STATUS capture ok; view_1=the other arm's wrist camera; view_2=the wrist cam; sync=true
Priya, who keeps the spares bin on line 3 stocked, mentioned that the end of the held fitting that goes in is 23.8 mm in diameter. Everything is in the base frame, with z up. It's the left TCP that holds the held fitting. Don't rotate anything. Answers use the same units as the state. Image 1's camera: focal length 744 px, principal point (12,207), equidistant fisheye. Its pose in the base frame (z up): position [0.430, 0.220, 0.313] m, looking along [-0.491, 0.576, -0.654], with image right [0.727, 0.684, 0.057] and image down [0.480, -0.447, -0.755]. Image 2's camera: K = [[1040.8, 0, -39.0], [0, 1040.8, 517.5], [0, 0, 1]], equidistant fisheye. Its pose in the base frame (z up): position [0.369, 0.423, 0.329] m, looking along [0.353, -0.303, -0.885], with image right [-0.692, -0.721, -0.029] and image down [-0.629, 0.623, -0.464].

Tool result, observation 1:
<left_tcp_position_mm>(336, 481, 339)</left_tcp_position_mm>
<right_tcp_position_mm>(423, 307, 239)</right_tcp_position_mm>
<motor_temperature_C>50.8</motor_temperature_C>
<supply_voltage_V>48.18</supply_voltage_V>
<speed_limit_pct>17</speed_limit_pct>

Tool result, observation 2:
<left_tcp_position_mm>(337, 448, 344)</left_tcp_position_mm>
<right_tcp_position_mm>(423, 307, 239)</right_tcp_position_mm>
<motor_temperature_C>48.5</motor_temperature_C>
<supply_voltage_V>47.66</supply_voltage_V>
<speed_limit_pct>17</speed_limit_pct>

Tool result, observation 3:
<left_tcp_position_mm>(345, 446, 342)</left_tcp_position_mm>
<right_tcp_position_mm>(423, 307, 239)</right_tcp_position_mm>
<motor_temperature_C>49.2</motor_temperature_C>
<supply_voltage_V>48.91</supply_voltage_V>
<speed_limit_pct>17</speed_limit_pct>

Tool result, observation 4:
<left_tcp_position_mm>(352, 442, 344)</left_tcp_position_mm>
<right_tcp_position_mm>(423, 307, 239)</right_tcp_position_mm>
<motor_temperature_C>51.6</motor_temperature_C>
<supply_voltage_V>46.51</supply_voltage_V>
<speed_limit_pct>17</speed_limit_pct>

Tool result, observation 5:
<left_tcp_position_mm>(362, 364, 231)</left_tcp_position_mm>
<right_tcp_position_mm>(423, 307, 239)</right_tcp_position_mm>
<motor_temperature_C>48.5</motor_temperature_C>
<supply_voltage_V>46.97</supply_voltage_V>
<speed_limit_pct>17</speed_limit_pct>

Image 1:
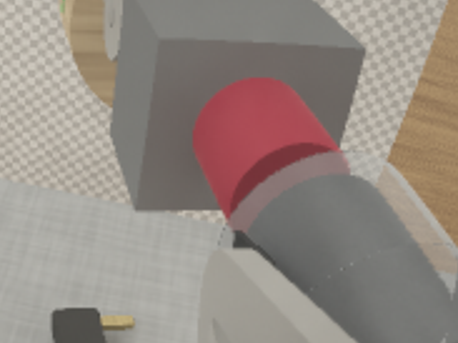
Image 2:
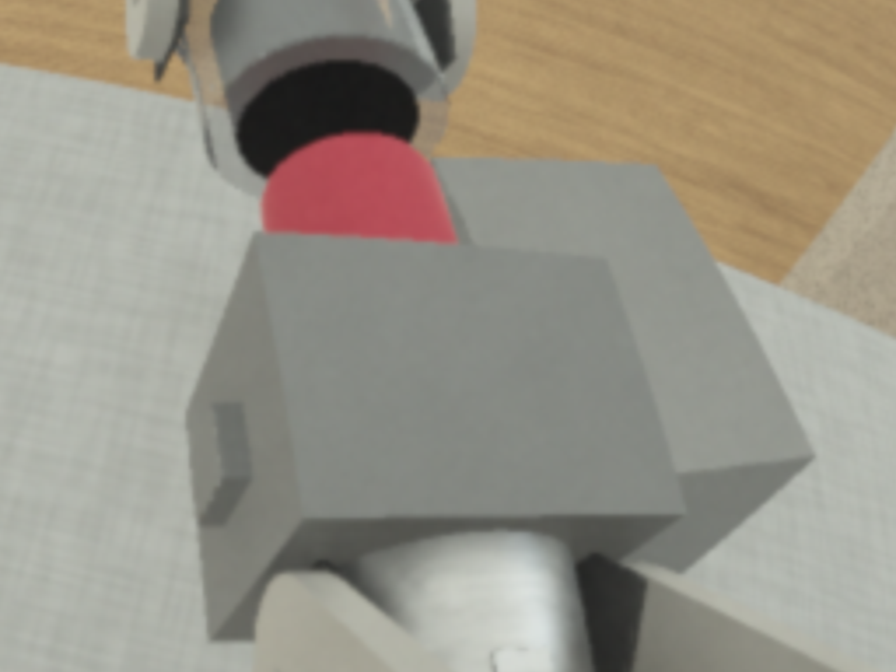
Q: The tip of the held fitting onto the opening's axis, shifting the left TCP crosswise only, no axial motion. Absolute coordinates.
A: (362, 364, 231)
